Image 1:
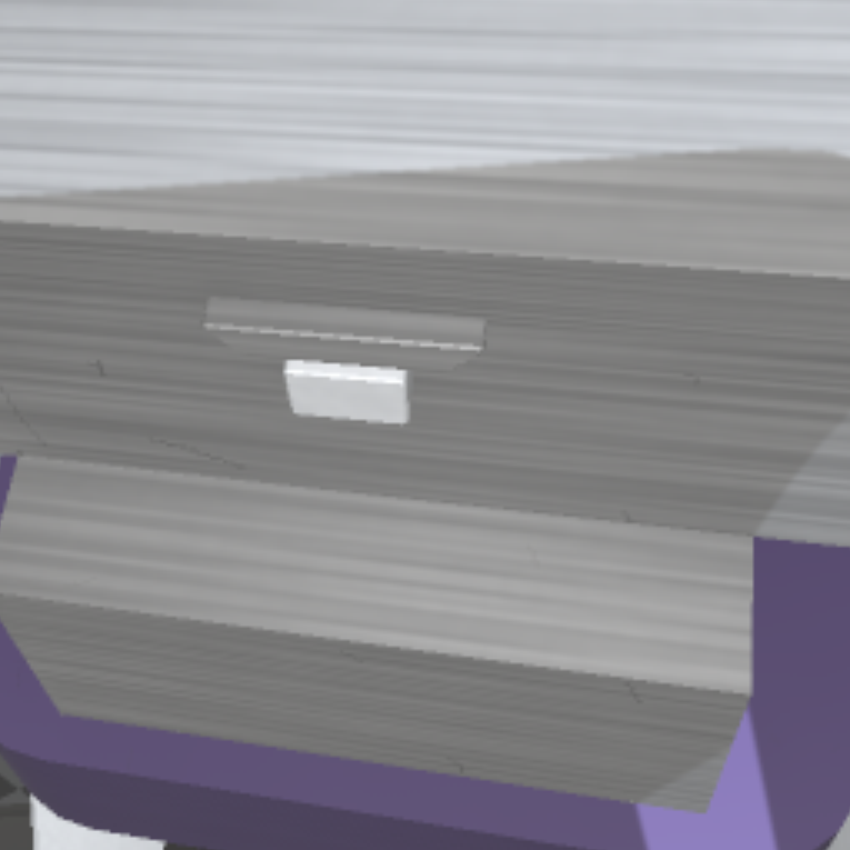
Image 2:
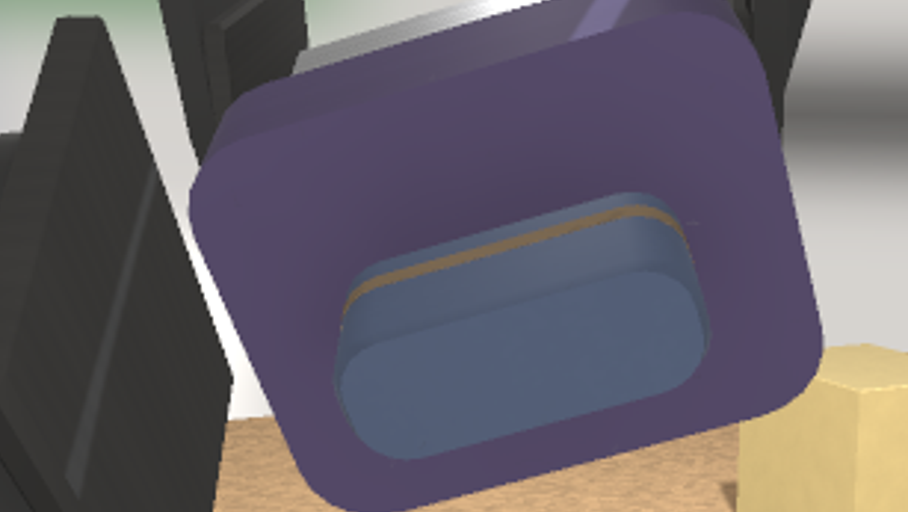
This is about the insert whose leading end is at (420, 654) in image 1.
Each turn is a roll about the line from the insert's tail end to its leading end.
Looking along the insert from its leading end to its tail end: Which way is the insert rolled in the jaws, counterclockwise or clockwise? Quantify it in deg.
13° counterclockwise
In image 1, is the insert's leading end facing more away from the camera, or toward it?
Away
